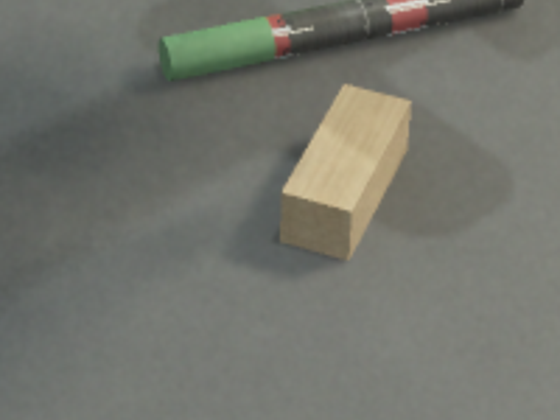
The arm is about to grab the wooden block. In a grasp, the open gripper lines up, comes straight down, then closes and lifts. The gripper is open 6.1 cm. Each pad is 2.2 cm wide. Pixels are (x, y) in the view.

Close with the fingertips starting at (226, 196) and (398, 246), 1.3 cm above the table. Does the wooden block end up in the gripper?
Yes.
